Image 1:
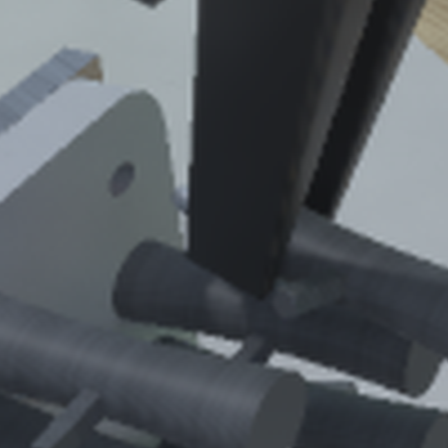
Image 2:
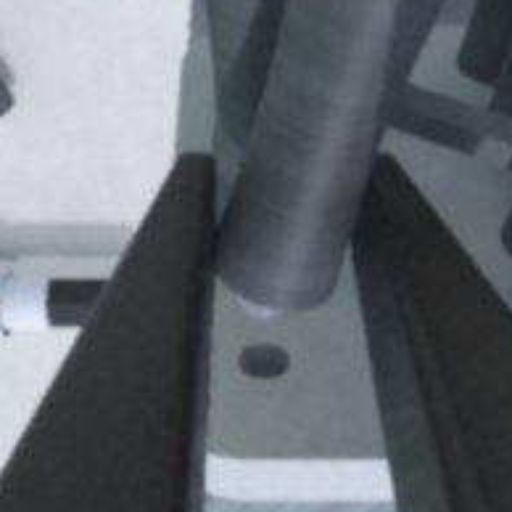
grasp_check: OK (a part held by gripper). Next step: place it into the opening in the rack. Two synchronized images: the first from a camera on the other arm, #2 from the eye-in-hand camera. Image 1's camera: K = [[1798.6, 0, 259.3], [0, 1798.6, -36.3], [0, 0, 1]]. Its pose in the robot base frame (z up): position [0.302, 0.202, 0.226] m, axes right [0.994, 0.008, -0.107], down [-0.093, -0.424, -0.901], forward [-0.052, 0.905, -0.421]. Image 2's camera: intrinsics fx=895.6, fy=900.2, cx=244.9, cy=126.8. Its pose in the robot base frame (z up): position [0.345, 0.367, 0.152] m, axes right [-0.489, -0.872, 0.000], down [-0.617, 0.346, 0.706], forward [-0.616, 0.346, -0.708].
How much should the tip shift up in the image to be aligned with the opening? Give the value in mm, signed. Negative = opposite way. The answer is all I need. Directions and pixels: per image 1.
0.2
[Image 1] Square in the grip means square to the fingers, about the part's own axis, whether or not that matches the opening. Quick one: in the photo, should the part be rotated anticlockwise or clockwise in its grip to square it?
It should be rotated anticlockwise in its grip.
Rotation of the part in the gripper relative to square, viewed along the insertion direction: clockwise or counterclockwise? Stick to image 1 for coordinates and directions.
Clockwise
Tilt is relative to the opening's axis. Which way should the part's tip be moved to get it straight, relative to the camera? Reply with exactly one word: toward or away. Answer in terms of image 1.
toward
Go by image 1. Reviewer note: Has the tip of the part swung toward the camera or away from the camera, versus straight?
The tip has swung 7° away from the camera.
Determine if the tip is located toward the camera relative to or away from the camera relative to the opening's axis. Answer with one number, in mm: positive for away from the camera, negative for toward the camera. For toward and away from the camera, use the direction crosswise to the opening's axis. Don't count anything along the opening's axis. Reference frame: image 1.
1.2
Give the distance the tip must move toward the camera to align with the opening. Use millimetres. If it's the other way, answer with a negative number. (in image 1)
1.2
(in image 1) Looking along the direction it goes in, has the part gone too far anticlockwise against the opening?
No
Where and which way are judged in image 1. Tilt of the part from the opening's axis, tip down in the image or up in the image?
Up
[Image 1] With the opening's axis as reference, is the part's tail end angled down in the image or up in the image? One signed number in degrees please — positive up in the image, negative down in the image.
-9
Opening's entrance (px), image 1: [122, 179]
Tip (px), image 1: [179, 193]
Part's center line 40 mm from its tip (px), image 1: [425, 302]
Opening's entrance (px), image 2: [264, 360]
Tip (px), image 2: [257, 308]
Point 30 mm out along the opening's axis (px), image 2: [269, 174]
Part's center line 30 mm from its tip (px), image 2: [333, 87]
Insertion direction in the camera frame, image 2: [0.00, 0.71, 0.71]
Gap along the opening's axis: 8.5 mm
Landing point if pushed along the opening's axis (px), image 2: [257, 353]
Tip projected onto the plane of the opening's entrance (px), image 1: [126, 181]
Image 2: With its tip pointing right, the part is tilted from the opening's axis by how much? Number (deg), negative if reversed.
-11
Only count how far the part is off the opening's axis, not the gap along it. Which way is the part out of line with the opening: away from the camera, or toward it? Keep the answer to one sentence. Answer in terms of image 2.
It is out of line away from the camera.
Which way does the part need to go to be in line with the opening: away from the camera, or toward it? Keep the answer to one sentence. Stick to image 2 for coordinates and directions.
It needs to go toward the camera.
